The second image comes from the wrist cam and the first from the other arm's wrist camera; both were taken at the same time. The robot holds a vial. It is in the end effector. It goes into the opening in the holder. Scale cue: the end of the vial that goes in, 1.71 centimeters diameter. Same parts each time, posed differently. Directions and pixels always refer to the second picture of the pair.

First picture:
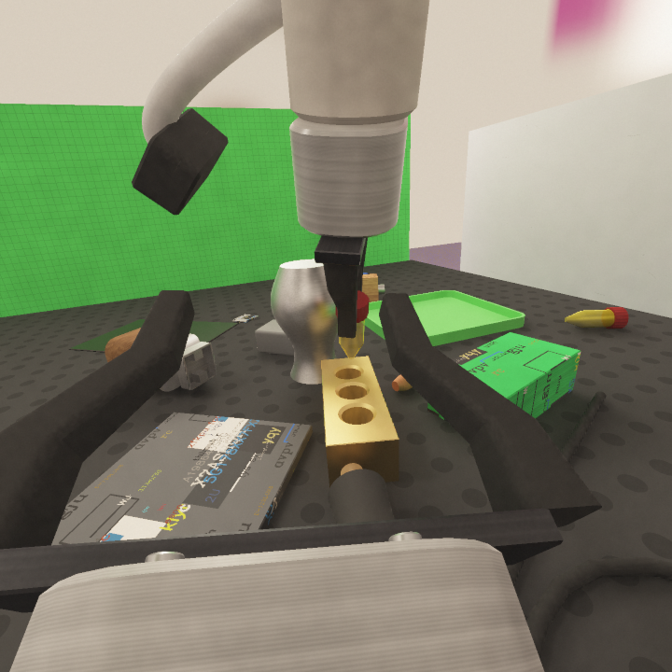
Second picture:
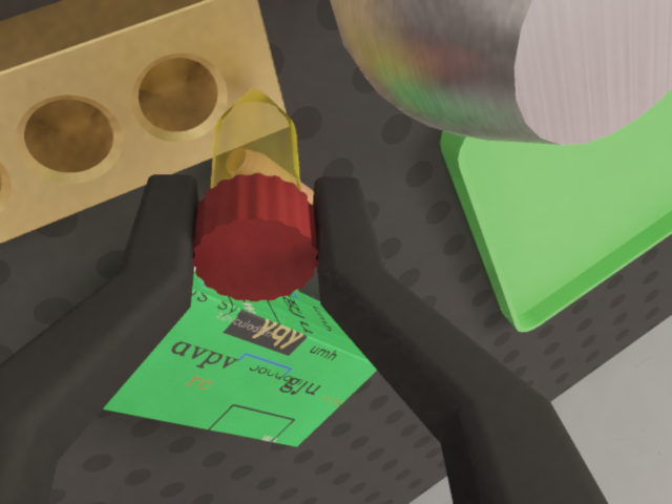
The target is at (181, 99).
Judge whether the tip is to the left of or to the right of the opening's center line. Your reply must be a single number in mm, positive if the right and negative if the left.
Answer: 16

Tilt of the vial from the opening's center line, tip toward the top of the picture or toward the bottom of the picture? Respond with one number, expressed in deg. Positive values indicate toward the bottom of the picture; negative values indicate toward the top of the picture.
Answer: -5

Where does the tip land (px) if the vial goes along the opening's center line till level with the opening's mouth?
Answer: (250, 89)

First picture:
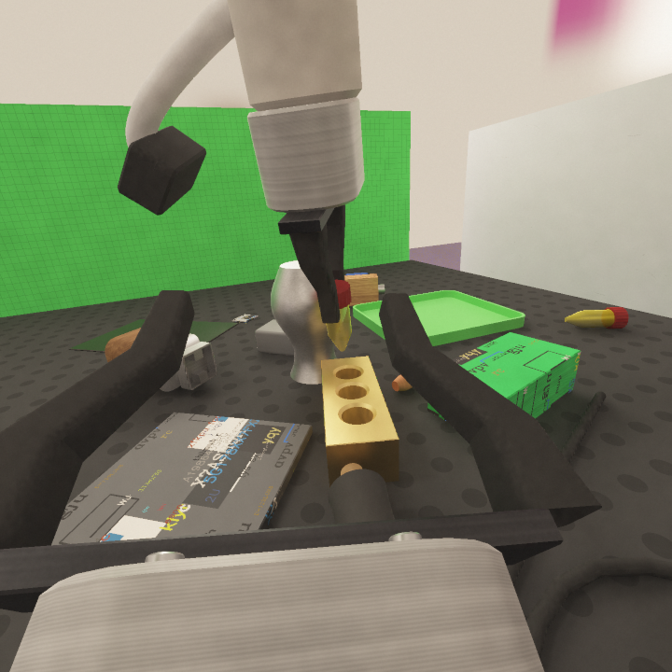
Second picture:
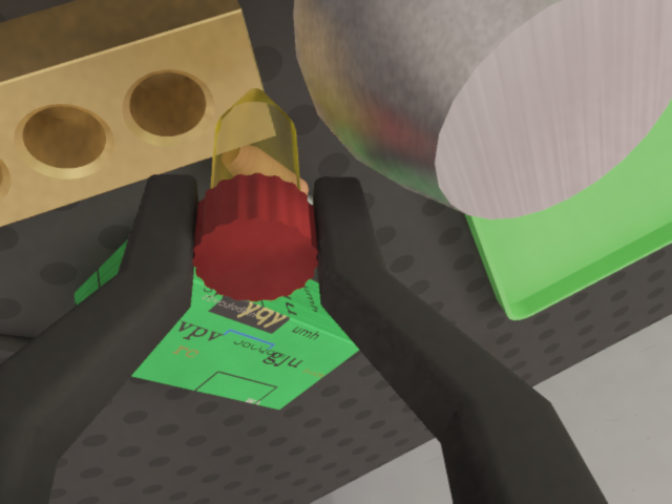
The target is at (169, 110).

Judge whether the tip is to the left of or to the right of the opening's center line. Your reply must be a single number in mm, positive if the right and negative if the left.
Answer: 20

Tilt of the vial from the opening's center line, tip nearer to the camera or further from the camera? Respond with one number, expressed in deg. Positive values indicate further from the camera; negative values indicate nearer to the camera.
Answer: 4

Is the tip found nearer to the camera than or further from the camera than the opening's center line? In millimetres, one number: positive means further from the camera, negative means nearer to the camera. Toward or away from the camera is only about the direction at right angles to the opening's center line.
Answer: -2

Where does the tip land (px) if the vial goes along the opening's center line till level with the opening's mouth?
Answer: (247, 77)

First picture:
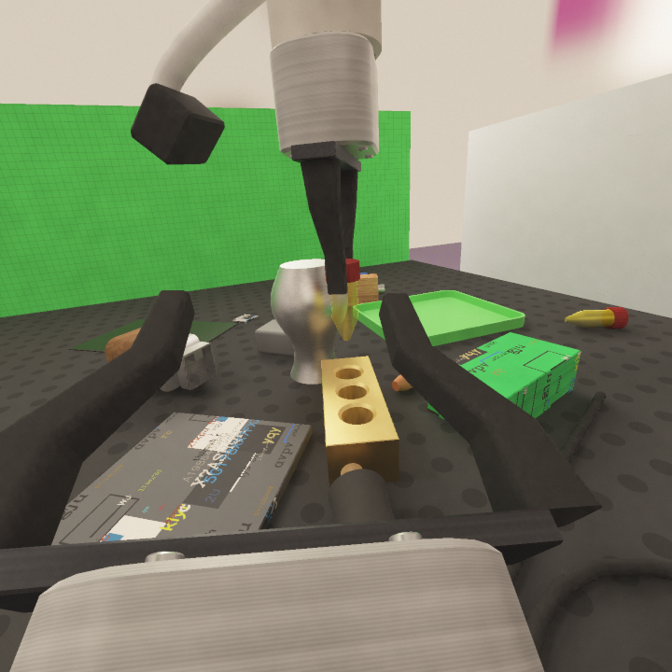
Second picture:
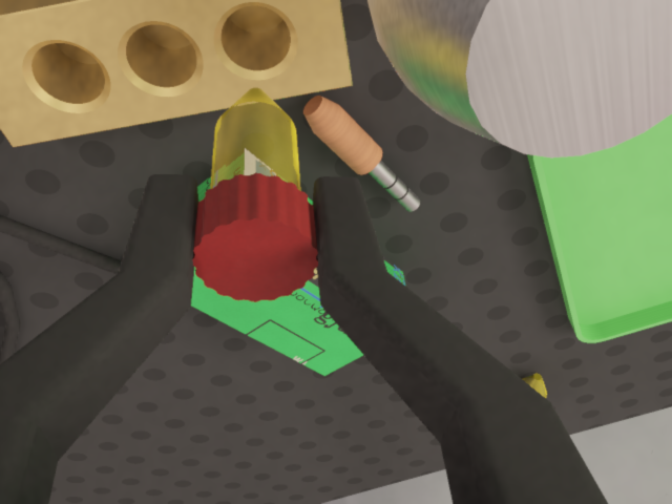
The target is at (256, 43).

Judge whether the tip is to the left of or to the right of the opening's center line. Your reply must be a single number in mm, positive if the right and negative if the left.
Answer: 0

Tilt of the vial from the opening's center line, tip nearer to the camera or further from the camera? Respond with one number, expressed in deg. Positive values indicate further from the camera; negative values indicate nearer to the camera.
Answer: 0

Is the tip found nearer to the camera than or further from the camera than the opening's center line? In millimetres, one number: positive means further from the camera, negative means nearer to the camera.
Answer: 0

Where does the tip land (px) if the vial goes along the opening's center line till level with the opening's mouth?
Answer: (255, 43)

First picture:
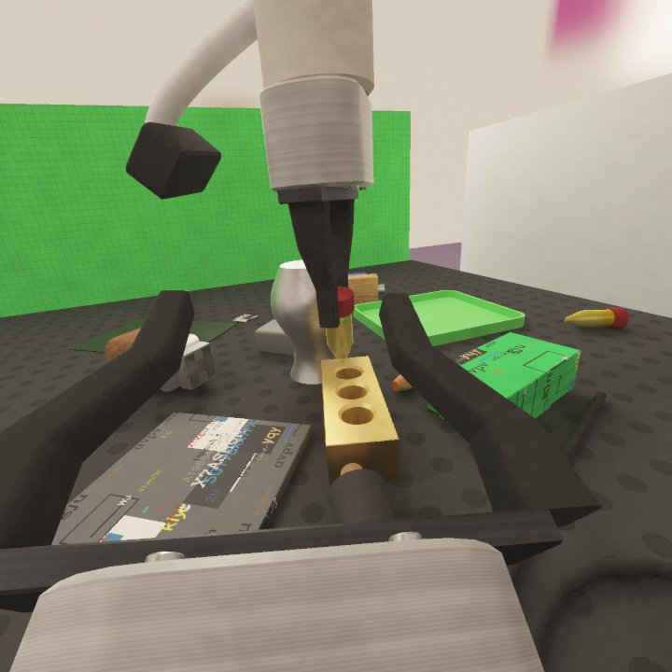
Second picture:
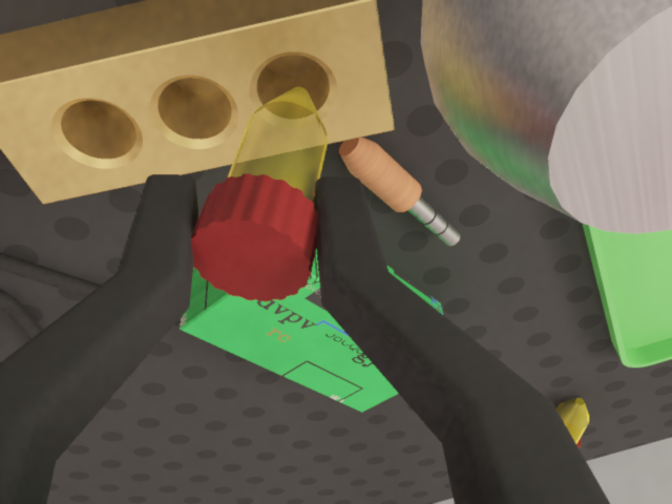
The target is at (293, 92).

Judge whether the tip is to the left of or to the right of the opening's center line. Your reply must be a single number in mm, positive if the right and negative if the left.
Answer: 1

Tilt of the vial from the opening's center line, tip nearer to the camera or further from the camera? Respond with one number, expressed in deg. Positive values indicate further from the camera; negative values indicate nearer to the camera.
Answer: 0

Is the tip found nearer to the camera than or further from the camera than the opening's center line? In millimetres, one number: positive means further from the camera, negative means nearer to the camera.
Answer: -4

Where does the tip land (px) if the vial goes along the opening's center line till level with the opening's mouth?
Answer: (297, 76)

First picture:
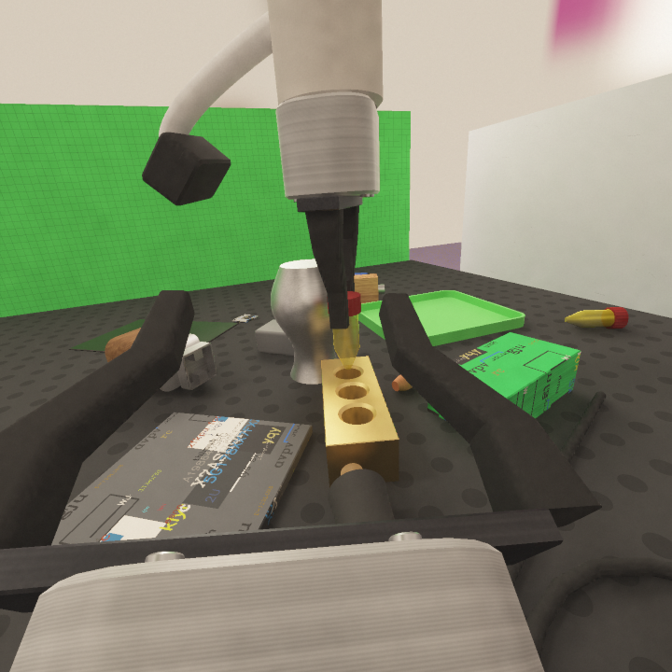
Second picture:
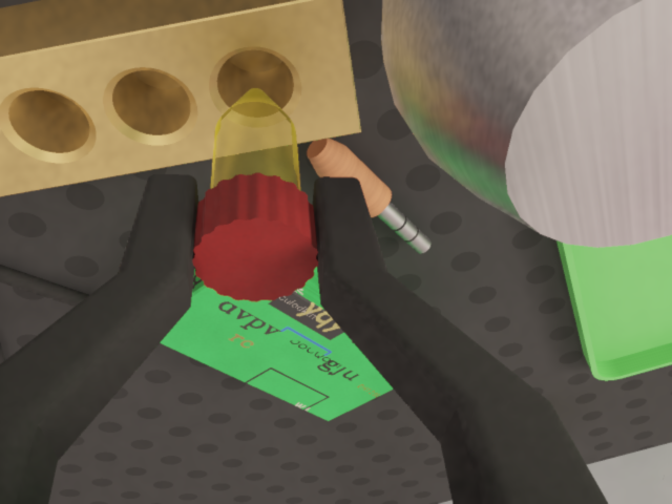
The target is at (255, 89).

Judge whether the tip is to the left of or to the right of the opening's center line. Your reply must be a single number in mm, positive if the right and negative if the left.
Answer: 0

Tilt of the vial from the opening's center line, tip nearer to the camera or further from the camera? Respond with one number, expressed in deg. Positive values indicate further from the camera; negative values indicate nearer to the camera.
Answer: 0

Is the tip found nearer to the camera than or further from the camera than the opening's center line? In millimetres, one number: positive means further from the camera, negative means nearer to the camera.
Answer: 0

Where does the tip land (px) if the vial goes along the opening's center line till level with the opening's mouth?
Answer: (255, 89)
